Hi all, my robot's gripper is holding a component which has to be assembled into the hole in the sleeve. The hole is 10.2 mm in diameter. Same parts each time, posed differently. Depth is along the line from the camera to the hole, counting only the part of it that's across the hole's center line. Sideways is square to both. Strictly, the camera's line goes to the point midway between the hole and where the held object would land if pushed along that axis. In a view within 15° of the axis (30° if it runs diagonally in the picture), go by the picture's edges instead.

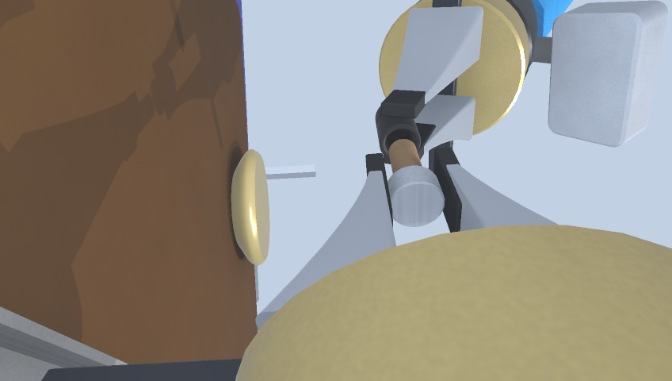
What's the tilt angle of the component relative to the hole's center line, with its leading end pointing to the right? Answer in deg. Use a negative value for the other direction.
0

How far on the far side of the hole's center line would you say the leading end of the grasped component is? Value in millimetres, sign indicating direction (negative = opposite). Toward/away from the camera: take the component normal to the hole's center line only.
-0.3

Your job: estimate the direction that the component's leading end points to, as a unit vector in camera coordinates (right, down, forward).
[0.01, -0.55, 0.83]

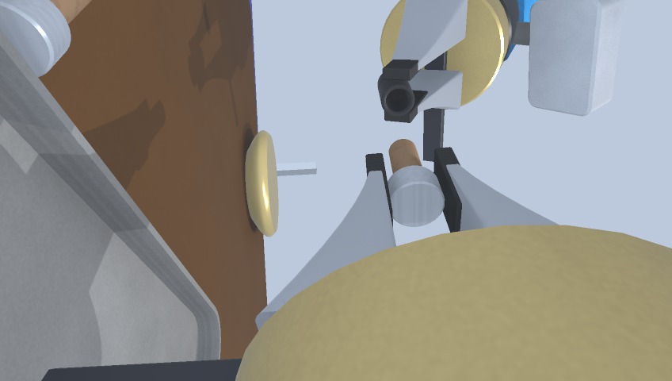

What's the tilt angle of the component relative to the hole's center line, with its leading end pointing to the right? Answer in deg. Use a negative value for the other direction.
0

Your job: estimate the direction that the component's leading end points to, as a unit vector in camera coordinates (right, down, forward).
[0.01, -0.55, 0.83]

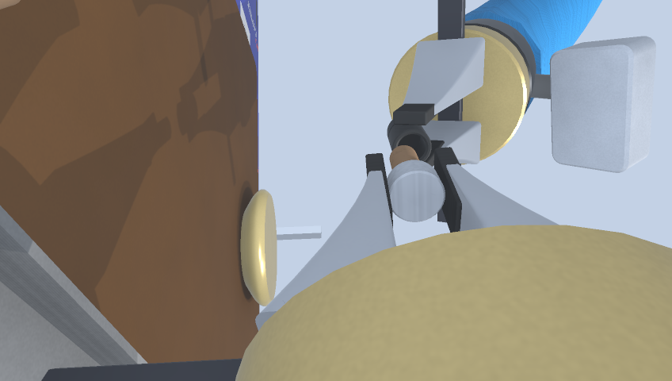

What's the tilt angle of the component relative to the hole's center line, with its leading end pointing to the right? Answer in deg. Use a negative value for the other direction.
0

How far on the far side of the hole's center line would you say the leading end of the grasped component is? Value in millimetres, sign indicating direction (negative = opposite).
-2.5

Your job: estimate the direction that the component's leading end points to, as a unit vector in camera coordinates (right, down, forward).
[0.03, -0.41, 0.91]

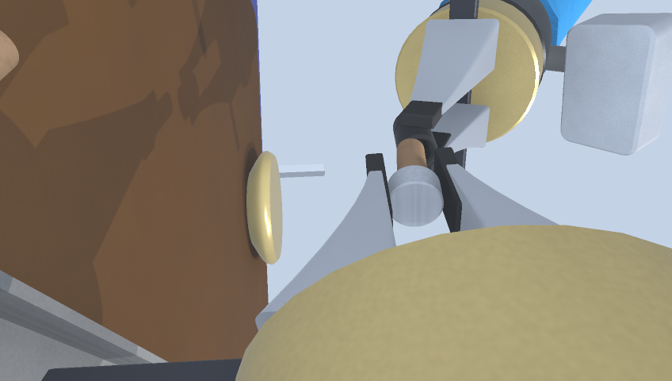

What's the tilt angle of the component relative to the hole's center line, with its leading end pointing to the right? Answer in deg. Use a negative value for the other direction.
+4

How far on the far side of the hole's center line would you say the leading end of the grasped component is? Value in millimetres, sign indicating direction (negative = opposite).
-7.0

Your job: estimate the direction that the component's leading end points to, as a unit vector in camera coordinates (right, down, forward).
[0.11, -0.56, 0.82]

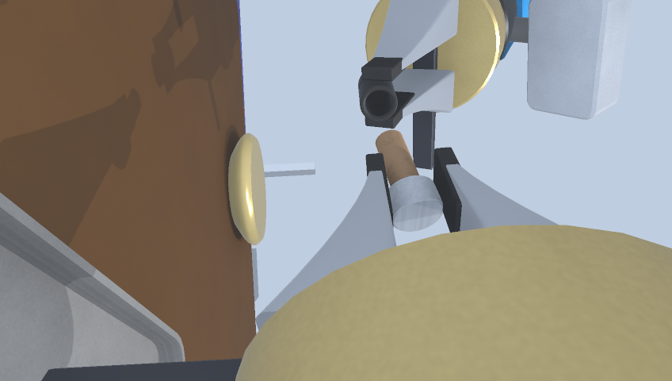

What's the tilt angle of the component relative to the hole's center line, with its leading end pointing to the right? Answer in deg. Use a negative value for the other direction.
-7

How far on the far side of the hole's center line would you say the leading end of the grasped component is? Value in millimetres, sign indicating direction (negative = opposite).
+2.1

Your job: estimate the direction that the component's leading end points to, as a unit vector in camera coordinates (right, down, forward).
[-0.18, -0.75, 0.63]

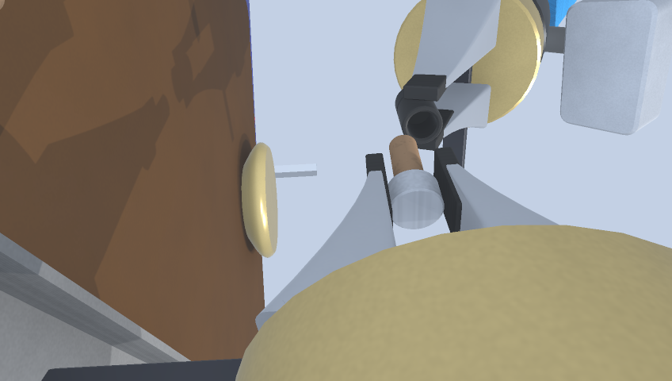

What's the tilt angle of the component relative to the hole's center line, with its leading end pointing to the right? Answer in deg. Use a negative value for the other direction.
+2

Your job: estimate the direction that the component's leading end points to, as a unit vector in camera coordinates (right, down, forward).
[0.01, -0.64, 0.77]

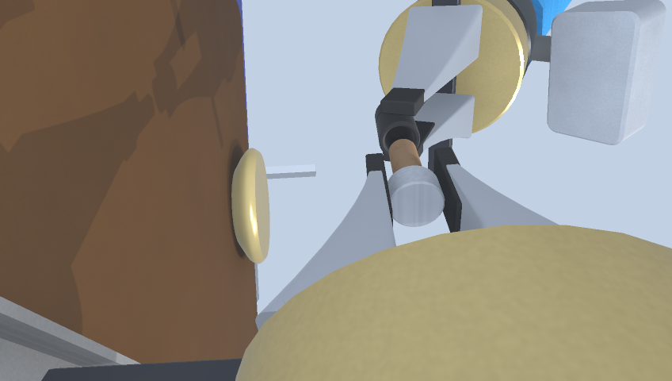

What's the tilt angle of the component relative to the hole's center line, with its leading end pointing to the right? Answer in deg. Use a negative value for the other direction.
0

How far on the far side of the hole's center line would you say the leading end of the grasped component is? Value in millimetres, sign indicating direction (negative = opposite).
0.0

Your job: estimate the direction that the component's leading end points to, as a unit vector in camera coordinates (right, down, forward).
[0.01, -0.55, 0.83]
